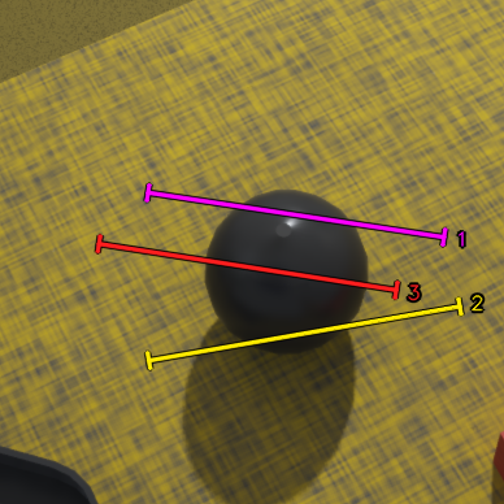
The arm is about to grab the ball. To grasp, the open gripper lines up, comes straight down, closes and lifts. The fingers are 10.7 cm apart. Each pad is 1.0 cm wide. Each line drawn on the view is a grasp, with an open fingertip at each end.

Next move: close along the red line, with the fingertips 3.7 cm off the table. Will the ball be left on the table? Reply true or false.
false
